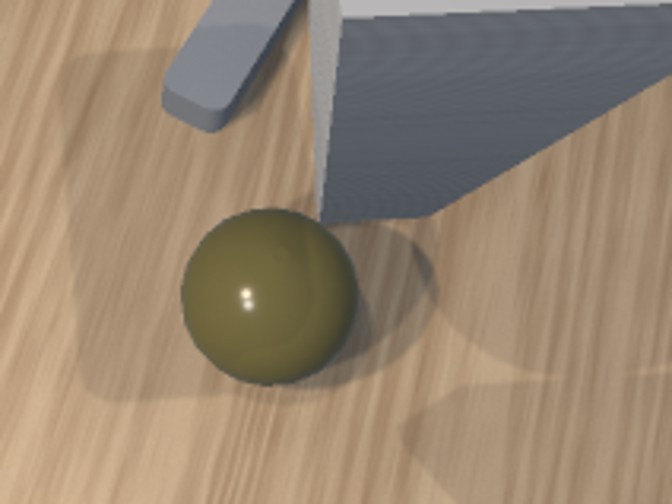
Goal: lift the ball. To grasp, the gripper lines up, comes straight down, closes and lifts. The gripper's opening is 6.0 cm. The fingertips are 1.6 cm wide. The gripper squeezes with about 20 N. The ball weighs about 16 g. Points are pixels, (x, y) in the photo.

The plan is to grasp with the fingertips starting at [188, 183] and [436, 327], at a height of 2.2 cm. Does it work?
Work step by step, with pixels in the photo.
Way in: clear.
The fingers overlap it by 1.5 cm from their tips.
Width at the pads: 3.4 cm
Once gripped, the pads press on it about 15° from head-on.
Weight: about 16 g
Center of mass: [270, 296], 1.1 cm horizontally from the middle of where it's gripped
The pads can hold that.
Answer: Yes
